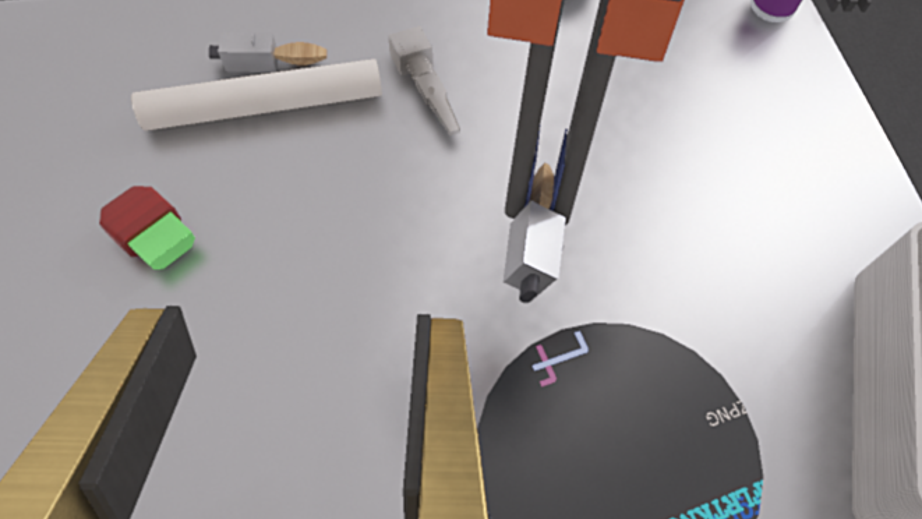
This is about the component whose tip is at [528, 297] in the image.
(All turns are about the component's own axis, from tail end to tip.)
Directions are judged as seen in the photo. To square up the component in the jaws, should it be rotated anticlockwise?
Yes
